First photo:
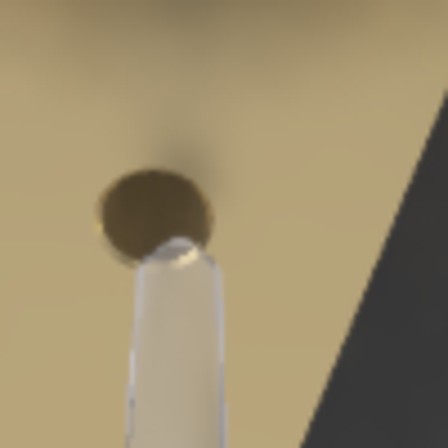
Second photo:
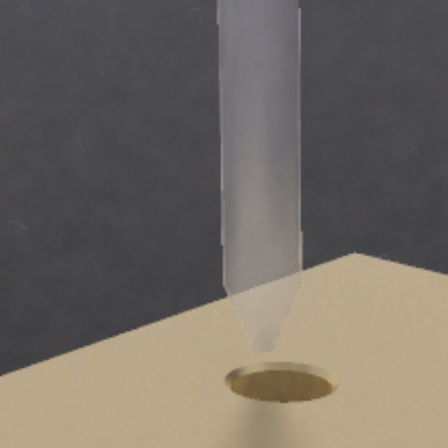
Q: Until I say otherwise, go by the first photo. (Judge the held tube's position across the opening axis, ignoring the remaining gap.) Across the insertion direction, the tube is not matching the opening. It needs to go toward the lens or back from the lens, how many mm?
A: Toward the lens, 1.4 mm.
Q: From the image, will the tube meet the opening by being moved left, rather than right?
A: Yes
